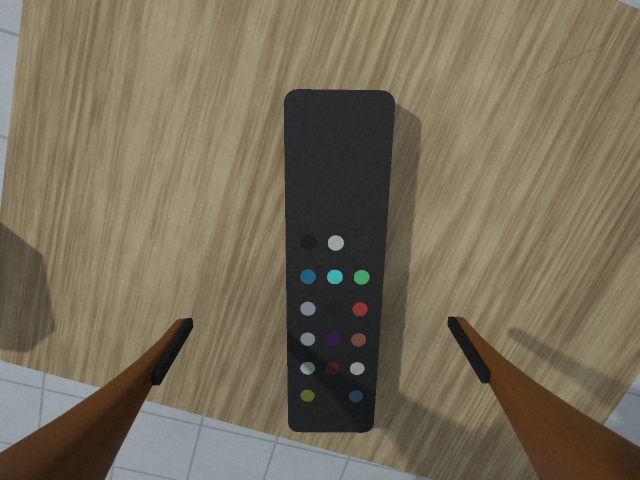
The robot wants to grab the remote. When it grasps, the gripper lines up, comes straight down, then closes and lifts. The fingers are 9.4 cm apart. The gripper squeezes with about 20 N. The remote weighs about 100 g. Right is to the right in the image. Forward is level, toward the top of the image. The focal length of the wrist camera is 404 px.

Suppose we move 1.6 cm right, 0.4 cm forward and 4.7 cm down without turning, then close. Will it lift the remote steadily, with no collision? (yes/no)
yes

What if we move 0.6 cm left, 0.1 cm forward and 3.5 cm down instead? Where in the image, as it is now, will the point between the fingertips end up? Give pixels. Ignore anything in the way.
(307, 280)

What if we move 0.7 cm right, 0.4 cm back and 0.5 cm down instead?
(339, 323)

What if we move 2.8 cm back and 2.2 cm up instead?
(320, 426)

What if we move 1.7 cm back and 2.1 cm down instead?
(320, 332)

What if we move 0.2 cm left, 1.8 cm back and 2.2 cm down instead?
(315, 334)

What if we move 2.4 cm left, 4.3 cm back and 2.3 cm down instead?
(268, 379)

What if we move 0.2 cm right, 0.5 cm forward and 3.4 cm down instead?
(324, 273)
